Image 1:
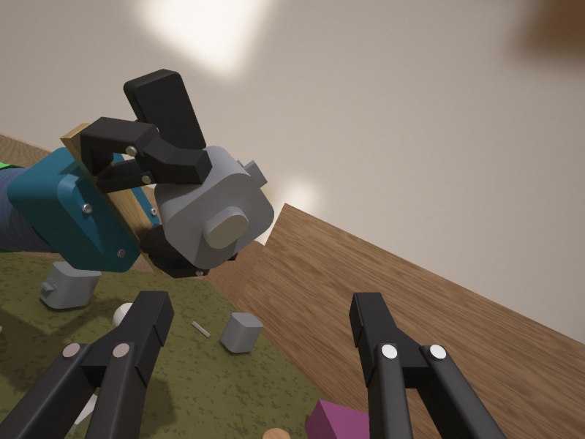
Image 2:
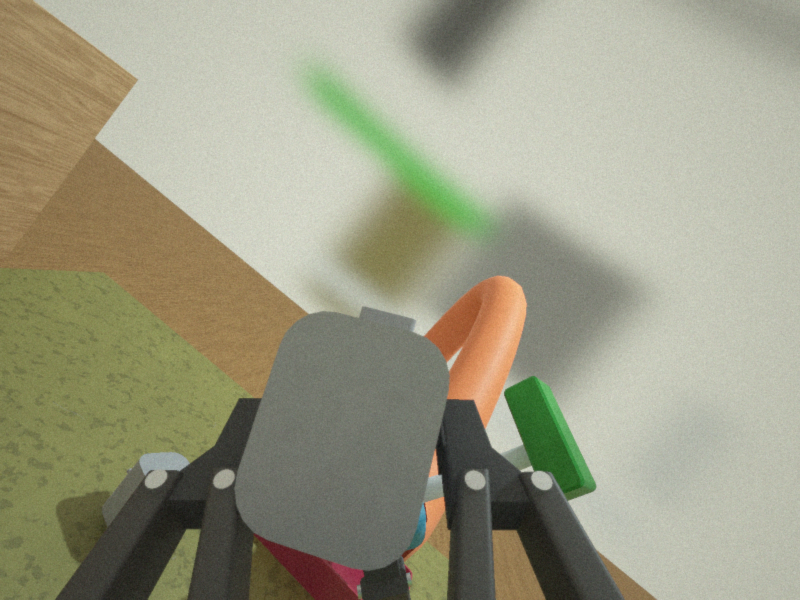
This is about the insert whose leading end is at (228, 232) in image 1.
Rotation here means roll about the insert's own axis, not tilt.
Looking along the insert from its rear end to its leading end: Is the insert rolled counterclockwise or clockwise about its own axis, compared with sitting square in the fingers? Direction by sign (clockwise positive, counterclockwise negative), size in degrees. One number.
15

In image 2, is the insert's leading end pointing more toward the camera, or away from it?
away
